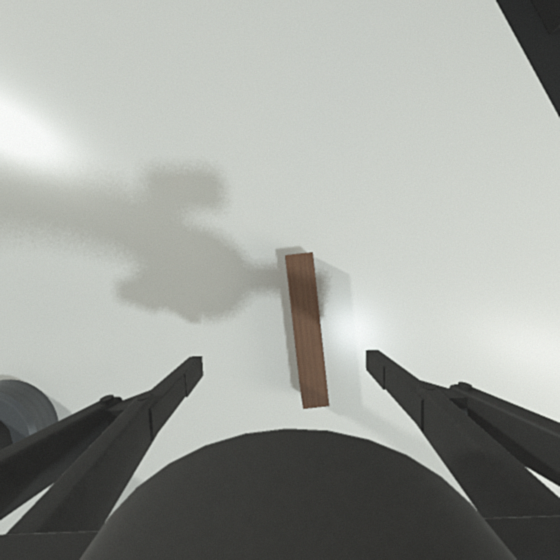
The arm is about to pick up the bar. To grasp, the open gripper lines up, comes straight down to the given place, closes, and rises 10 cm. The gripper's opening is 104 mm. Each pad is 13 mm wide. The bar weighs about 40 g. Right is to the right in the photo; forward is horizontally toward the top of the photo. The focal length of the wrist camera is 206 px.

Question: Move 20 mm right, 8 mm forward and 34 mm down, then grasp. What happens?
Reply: The fingers miss it, and close on air.
